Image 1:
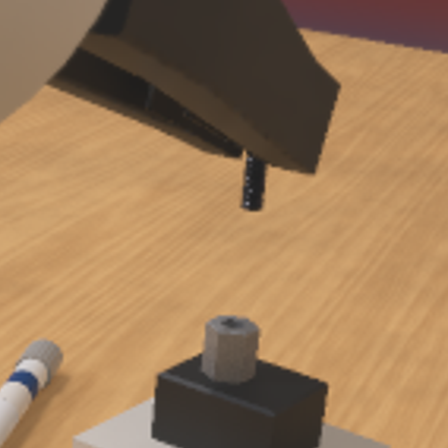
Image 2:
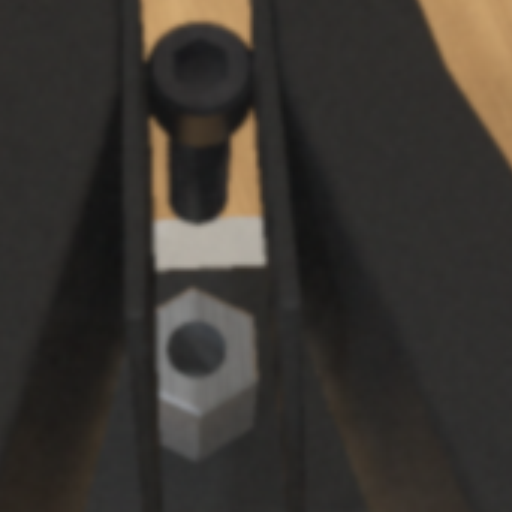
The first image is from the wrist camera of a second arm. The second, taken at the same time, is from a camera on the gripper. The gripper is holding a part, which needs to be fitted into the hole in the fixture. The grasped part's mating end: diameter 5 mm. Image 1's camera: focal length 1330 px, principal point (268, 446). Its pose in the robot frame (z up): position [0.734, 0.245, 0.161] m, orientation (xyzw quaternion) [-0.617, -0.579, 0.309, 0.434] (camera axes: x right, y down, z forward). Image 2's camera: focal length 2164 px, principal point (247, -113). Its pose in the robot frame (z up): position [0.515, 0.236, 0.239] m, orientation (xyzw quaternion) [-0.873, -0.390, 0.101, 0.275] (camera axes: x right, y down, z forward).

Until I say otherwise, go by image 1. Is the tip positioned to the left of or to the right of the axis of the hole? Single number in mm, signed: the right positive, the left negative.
0.9
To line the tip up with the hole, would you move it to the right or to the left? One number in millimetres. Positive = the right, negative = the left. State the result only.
-0.9
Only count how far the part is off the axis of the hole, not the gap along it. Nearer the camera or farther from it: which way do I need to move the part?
Nearer the camera.
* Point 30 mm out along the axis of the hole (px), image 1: (249, 189)
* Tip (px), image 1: (251, 208)
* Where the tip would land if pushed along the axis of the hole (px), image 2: (192, 325)
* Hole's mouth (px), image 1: (233, 323)
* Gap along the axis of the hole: 25.6 mm
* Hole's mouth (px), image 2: (196, 349)
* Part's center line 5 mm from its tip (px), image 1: (254, 185)
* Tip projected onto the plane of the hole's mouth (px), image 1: (238, 320)
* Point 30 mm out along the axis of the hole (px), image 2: (203, 199)
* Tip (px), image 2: (197, 198)
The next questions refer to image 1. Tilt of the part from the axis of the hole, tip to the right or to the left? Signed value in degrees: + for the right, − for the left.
1
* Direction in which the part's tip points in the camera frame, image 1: [-0.11, 0.89, 0.44]
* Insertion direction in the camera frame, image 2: [-0.04, 0.56, 0.83]
